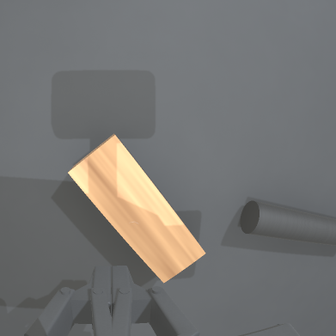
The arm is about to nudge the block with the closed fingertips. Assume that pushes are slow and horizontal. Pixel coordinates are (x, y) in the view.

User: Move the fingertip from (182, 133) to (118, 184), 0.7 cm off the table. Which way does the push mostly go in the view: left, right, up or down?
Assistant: left

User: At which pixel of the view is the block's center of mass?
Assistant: (140, 210)

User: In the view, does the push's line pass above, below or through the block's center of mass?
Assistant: Above it

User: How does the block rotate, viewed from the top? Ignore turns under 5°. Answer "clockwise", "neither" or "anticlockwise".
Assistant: anticlockwise
